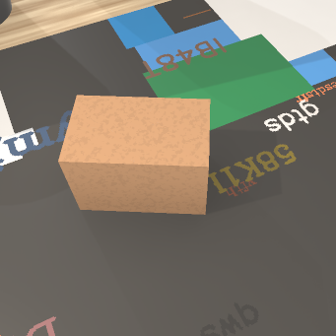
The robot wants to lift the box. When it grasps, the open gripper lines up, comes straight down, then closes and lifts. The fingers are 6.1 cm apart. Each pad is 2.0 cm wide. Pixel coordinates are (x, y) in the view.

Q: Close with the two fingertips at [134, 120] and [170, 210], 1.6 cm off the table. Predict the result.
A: It's held firmly, and lifts cleanly.
